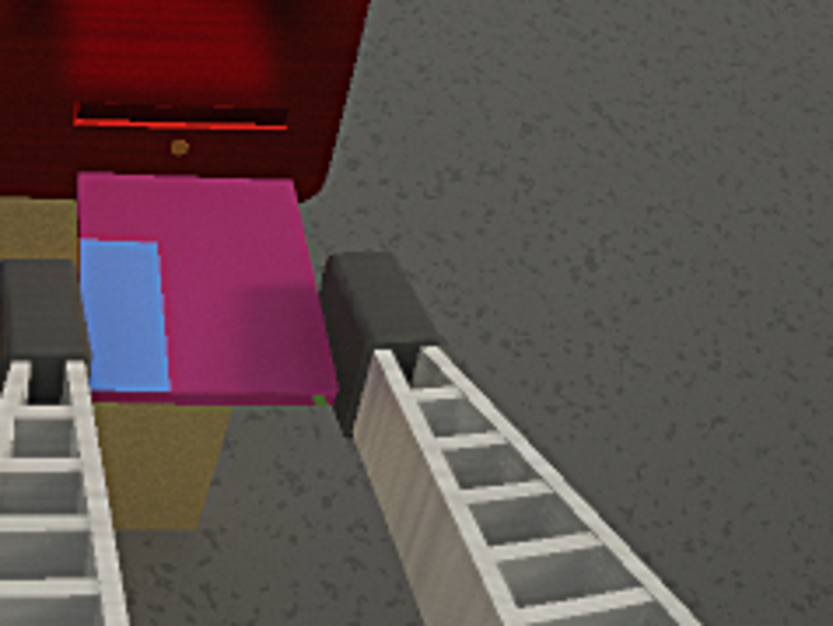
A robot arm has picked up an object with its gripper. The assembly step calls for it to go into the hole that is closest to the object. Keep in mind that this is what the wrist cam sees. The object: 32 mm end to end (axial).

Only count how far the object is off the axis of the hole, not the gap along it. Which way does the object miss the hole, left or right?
left
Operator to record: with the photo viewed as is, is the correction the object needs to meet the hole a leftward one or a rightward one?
Rightward
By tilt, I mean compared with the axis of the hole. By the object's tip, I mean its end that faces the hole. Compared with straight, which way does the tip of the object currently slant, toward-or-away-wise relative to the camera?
Away from the camera
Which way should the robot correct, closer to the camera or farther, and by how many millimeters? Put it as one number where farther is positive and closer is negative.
-3 mm
